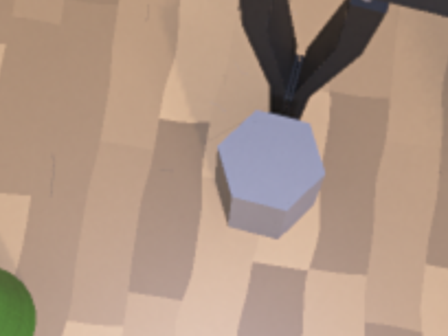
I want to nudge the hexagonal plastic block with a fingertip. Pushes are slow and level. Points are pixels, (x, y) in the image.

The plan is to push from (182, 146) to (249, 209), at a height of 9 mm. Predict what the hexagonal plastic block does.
It slides, and turns counterclockwise by about 40° (seen from above).
